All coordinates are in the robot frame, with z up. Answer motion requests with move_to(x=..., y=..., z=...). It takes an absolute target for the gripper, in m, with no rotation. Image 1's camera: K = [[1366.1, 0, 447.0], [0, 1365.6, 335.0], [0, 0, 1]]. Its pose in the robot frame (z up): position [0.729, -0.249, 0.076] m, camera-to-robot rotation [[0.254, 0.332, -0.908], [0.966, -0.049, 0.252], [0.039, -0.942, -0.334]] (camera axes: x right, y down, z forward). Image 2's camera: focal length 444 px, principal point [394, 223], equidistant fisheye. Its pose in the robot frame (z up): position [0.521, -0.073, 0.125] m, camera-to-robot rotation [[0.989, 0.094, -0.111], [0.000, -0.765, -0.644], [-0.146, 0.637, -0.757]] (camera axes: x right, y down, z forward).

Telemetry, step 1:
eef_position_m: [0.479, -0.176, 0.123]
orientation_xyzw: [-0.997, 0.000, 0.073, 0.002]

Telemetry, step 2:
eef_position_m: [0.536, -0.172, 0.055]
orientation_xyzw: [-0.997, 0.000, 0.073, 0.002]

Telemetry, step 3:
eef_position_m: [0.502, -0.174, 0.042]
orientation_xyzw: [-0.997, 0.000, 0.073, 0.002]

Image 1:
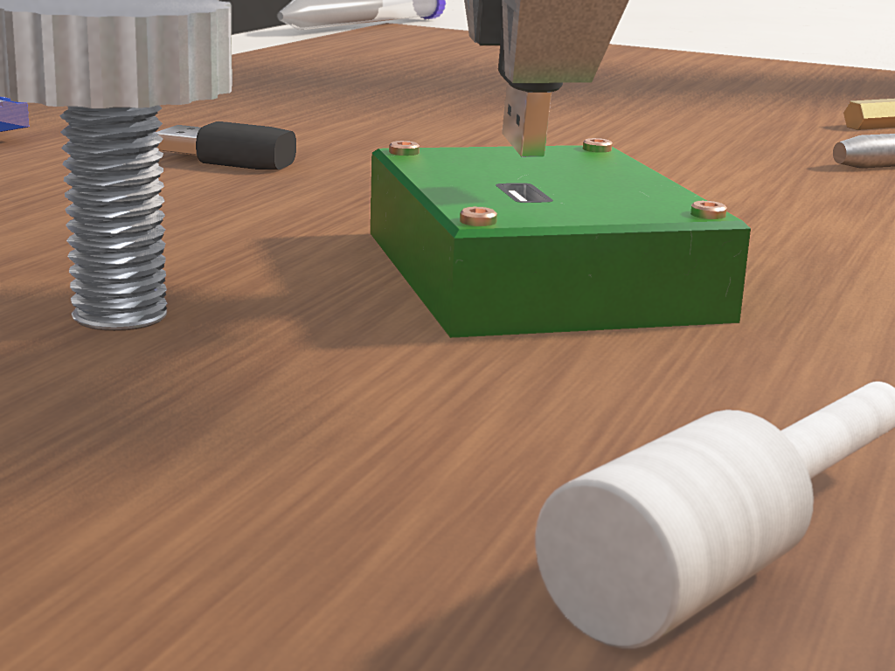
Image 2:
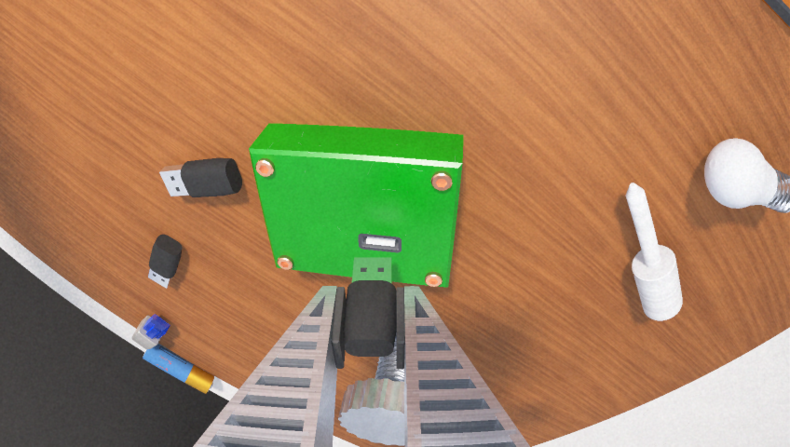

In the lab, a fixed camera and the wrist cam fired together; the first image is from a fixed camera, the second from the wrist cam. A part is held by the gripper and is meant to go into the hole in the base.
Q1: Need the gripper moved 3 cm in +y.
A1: move_to(x=0.502, y=-0.144, z=0.042)
